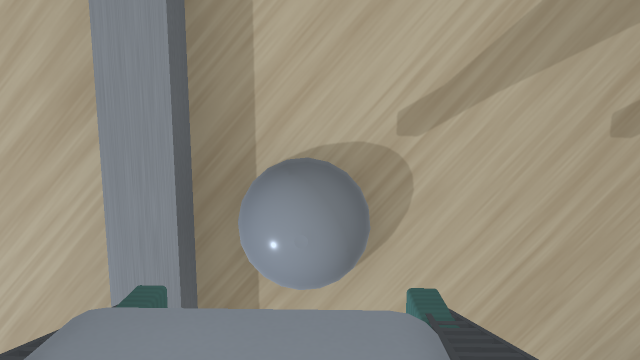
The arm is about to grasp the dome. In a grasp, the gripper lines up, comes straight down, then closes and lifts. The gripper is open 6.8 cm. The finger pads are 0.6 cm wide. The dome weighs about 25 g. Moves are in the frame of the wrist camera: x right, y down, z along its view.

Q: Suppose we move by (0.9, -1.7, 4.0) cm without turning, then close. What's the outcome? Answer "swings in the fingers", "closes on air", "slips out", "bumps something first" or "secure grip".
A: slips out

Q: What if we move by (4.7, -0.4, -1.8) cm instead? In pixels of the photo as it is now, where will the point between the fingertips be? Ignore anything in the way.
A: (470, 304)
